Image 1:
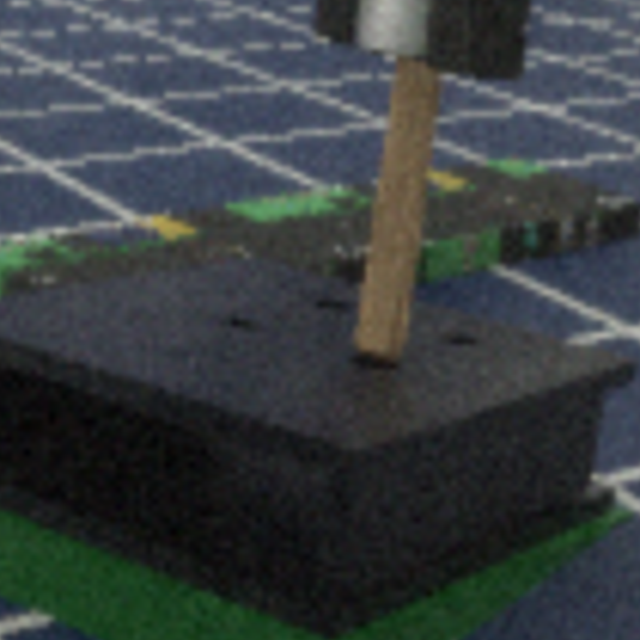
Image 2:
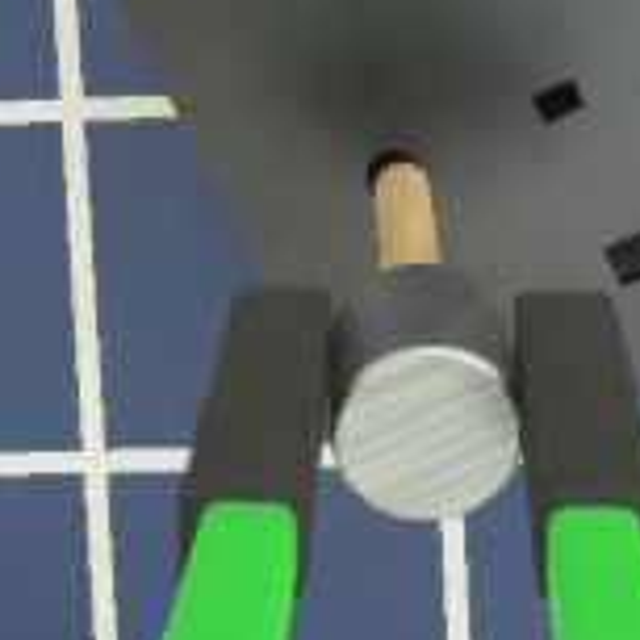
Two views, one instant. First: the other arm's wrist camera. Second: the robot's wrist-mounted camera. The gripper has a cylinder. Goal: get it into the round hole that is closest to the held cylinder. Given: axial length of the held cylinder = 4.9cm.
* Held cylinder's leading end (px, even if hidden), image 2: (401, 184)
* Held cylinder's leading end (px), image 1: (377, 356)
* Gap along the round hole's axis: 0.3 mm
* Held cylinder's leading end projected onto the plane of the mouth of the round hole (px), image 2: (401, 183)
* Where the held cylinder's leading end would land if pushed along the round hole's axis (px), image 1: (377, 359)

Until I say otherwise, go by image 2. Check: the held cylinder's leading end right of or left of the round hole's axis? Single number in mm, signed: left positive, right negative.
-1.0

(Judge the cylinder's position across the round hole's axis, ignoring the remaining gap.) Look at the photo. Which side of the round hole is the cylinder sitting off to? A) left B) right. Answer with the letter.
B
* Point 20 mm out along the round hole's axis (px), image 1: (396, 188)
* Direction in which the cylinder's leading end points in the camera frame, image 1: [-0.13, 0.98, 0.17]

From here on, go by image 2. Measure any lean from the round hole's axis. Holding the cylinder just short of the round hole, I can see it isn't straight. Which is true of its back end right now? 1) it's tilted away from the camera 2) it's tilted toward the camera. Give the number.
1
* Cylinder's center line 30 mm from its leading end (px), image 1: (415, 94)
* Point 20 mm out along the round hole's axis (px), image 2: (388, 246)
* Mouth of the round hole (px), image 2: (392, 176)

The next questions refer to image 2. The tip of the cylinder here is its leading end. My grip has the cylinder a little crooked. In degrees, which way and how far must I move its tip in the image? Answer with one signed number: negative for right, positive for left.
-4°

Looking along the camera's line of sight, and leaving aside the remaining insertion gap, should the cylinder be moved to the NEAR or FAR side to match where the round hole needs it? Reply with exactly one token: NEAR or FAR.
NEAR

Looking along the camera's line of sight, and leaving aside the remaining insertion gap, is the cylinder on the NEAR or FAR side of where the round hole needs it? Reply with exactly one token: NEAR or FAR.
FAR
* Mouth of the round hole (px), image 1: (375, 362)
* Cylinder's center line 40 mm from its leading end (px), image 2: (421, 377)
